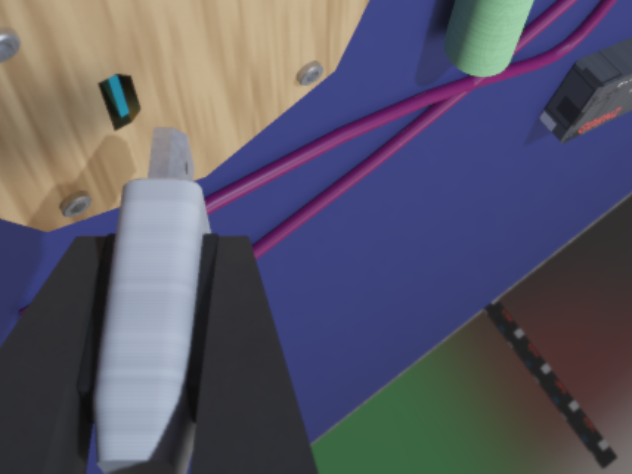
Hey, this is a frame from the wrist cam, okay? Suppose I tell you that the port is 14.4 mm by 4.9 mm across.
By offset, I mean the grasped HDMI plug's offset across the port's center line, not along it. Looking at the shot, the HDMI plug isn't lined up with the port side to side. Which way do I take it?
Left
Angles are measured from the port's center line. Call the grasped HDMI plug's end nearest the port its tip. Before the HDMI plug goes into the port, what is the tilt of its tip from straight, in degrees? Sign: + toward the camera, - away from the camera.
-4.8°
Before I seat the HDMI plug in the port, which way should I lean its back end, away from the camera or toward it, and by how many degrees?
Away from the camera, by 4.8 degrees.
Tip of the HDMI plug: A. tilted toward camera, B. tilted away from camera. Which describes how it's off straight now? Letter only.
B
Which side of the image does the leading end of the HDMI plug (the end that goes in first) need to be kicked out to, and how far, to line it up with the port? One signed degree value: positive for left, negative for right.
32.5°
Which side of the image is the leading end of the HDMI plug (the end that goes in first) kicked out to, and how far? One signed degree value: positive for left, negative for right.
-32.5°
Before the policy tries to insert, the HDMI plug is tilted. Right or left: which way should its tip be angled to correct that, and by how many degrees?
Left, 32.5 degrees
